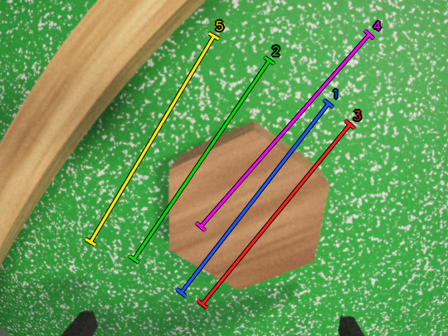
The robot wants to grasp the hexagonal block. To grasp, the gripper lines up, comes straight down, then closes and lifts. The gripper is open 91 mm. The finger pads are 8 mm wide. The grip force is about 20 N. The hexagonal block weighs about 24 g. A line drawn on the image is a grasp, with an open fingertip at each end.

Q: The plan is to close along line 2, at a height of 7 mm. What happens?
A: It slips out as the fingers close.
